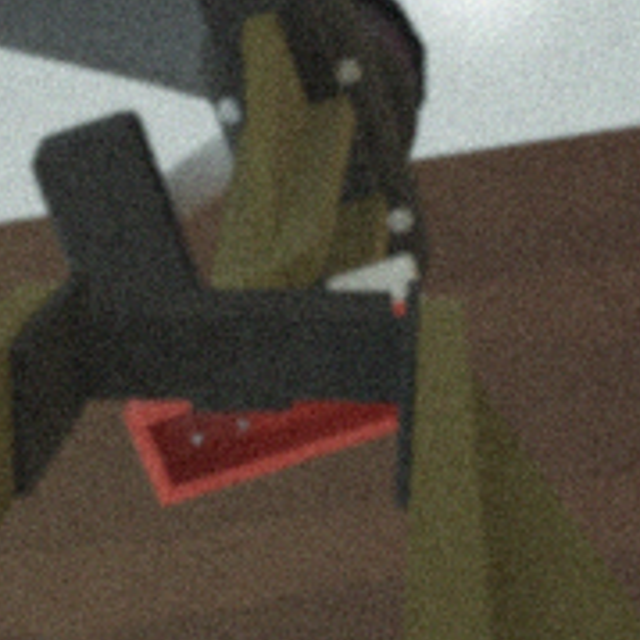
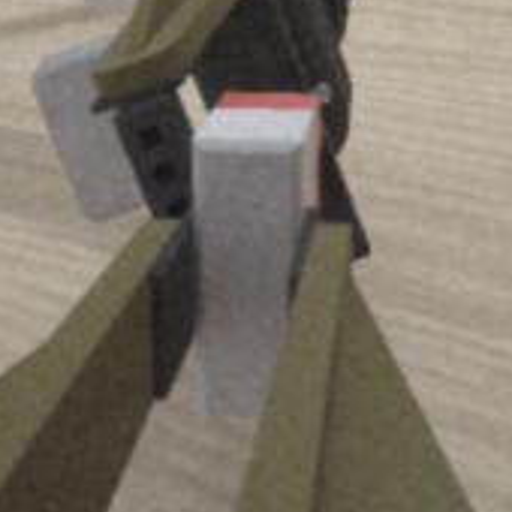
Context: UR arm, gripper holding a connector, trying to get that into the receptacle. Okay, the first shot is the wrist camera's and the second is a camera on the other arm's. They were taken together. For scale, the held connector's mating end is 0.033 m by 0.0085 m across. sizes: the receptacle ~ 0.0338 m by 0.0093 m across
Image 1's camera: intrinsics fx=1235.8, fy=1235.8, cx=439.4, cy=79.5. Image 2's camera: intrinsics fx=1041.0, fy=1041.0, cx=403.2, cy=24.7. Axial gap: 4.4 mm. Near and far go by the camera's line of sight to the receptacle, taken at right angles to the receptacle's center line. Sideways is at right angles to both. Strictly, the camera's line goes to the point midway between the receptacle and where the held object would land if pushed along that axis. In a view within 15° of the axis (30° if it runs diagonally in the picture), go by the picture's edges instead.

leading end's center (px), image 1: (250, 323)
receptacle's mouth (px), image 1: (287, 415)
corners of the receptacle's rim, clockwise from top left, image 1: (145, 424), (405, 339), (429, 405), (172, 489)
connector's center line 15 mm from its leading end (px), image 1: (239, 356)
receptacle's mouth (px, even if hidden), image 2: (272, 217)
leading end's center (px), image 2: (179, 209)
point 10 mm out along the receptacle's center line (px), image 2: (281, 194)
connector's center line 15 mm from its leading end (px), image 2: (184, 183)
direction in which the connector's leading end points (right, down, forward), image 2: [0.16, 0.11, -0.98]
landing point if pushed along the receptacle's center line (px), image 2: (172, 220)
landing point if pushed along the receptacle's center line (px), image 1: (253, 308)
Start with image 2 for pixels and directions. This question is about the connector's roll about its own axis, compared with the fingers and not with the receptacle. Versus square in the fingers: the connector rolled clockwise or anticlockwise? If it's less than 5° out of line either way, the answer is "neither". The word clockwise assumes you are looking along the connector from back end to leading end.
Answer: neither
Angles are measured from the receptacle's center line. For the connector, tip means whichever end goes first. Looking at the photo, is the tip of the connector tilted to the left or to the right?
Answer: To the right.
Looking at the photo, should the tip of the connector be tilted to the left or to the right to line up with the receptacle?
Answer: To the left.
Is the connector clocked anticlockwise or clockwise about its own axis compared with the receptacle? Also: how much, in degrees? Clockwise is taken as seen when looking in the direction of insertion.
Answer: clockwise, 20°
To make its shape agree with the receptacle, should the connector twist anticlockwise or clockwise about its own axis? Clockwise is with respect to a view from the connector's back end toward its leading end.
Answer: anticlockwise
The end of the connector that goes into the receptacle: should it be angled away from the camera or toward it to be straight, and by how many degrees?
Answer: Away from the camera, 8°
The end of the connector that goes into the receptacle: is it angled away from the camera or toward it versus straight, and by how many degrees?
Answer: Toward the camera, 8°
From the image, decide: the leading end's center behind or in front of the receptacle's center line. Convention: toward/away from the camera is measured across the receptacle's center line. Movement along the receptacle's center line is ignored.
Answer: behind
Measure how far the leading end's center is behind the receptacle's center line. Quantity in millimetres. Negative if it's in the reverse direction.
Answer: +7.0
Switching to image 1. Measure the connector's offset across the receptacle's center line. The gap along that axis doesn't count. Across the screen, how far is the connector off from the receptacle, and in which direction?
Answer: 6.3 mm to the left
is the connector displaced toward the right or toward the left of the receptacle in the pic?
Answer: toward the left
